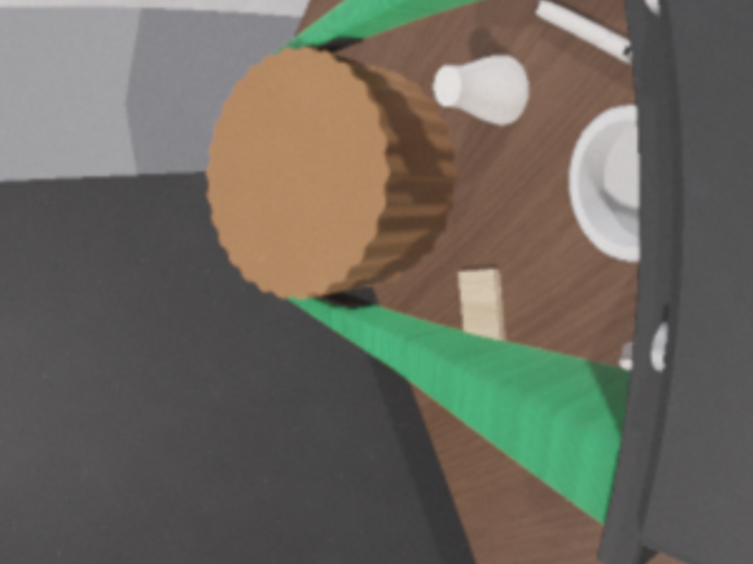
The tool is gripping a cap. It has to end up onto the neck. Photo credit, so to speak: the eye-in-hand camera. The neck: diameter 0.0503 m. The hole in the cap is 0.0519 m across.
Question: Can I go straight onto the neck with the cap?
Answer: No. Tilt the cap's tail end 3 deg down in the image and 20 deg away from the camera, pivoting on its leading end. Move the cap 7 mm down in the image and 26 mm toward the camera. Then push it straight on.
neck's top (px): (626, 183)
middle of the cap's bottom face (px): (360, 176)
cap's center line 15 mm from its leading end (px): (323, 174)
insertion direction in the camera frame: [0.92, -0.05, 0.39]
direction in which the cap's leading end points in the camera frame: [0.72, 0.02, 0.69]
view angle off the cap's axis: 37 deg
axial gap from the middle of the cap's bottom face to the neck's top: 88 mm
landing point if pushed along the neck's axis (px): (566, 166)
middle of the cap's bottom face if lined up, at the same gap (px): (421, 201)
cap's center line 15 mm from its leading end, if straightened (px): (310, 178)
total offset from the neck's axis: 26 mm
